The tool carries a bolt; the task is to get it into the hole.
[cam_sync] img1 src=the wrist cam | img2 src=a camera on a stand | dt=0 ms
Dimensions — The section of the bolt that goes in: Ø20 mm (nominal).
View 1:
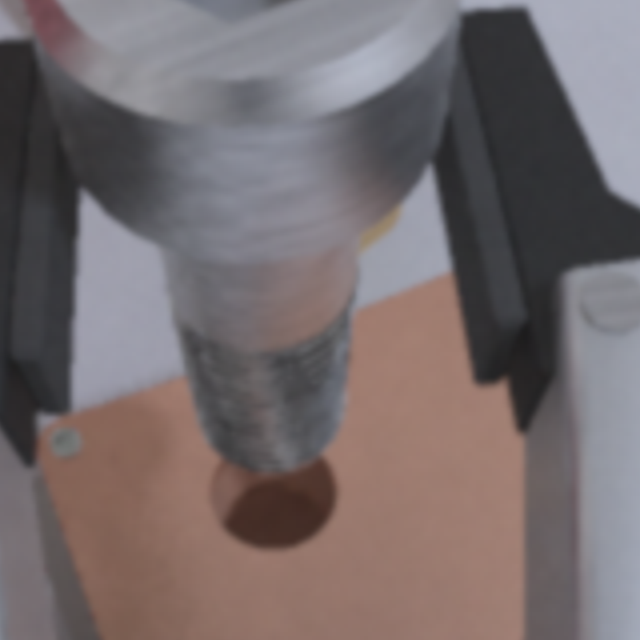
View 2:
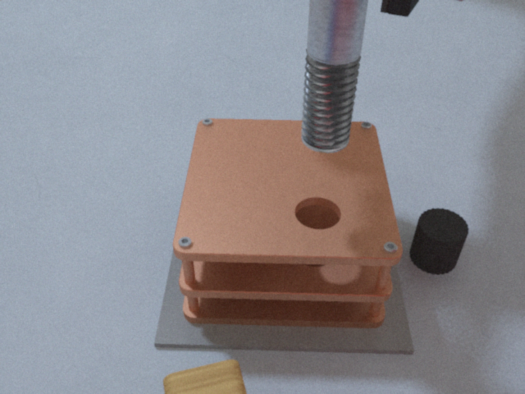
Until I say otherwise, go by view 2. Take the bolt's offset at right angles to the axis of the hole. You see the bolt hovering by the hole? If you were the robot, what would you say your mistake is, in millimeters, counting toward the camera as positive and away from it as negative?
-1.3 mm
